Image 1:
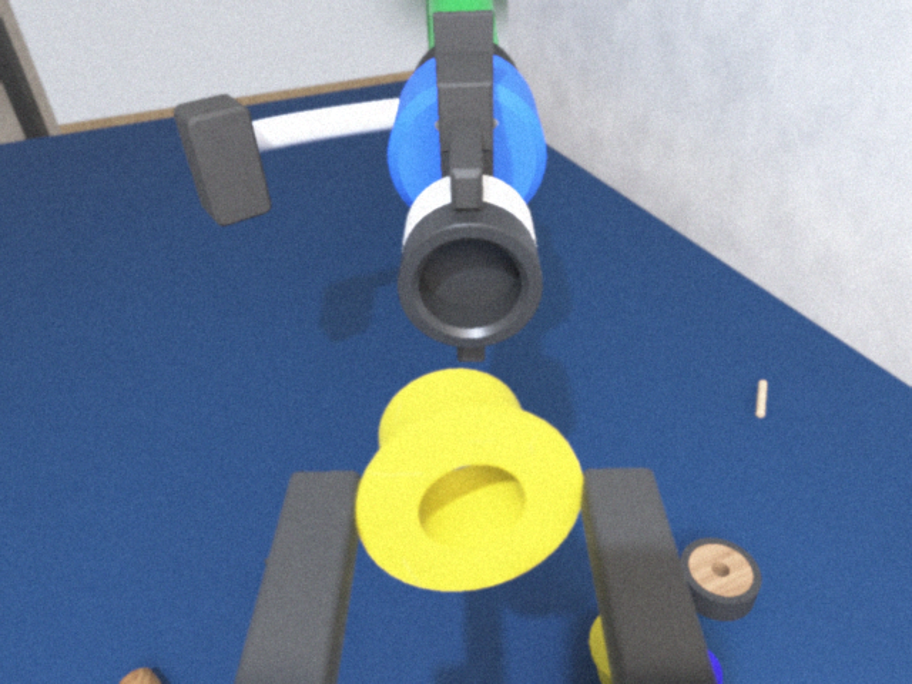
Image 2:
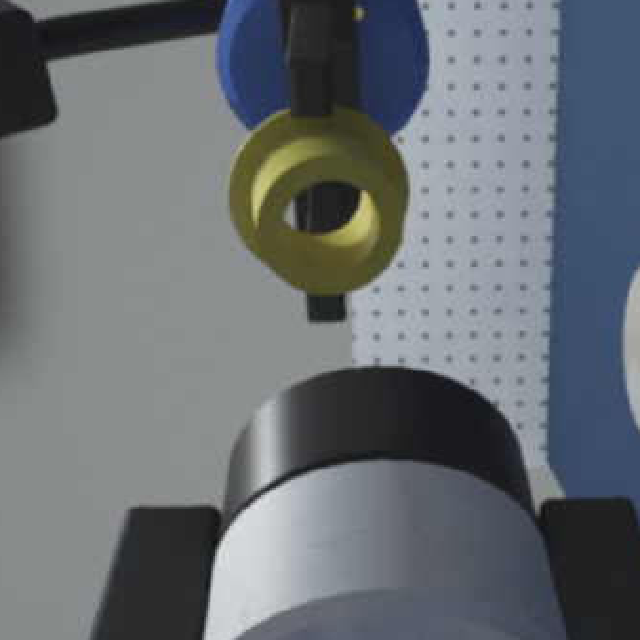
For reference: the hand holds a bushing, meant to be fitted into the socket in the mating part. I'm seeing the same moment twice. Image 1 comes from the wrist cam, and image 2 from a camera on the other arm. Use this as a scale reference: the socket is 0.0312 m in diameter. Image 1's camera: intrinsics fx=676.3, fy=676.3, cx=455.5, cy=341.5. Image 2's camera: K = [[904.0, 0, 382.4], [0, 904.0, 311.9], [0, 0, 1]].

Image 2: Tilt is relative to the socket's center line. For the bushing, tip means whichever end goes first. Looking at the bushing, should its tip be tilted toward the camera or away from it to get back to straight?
away

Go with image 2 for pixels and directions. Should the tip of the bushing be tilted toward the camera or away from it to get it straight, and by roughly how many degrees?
Away from the camera, 10°

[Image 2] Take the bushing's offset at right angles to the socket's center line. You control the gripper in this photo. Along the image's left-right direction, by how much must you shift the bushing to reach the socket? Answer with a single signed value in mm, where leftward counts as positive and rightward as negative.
-7 mm

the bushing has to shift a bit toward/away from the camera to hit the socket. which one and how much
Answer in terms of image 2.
away, 4 mm

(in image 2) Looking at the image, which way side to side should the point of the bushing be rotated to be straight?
Left
